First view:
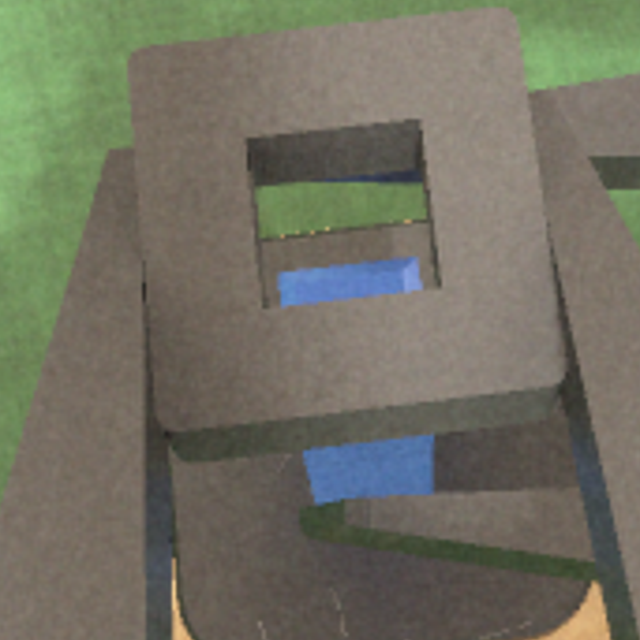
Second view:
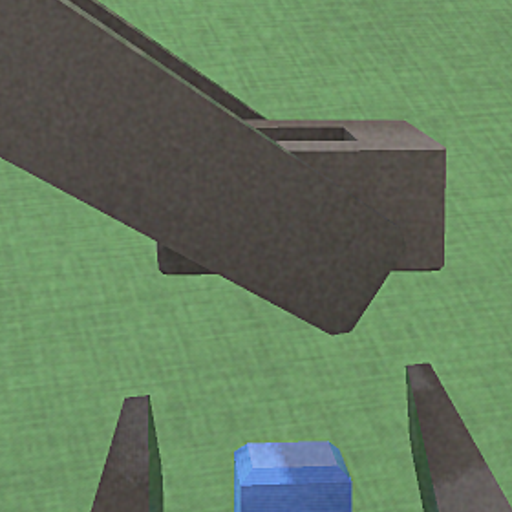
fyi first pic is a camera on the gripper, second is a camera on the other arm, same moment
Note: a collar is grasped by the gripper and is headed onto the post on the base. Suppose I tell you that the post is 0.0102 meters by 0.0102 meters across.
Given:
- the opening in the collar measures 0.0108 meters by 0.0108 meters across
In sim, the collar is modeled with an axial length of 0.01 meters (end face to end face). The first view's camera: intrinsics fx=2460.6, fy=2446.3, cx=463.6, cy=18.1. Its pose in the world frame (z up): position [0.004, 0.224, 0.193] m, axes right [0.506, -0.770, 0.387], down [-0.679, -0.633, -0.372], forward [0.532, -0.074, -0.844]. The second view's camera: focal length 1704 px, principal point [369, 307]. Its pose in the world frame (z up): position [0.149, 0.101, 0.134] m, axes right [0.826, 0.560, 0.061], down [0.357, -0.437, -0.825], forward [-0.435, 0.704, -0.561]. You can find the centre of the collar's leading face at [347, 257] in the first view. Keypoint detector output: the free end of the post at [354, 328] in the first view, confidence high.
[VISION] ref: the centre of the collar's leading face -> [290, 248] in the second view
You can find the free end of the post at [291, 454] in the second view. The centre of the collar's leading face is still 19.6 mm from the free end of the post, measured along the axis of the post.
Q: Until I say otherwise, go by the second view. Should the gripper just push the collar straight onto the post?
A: Yes. It's lined up and straight, so push it straight on.
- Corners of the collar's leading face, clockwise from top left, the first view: [143, 102], [509, 60], [560, 419], [174, 466]
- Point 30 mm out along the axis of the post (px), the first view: [341, 211]
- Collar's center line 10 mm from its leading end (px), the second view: [291, 138]
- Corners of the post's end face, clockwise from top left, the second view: [246, 443], [328, 441], [337, 465], [252, 468]
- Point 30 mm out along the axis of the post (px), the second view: [291, 133]
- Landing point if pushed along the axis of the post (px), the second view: [290, 454]
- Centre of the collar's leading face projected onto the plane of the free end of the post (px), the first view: [355, 329]
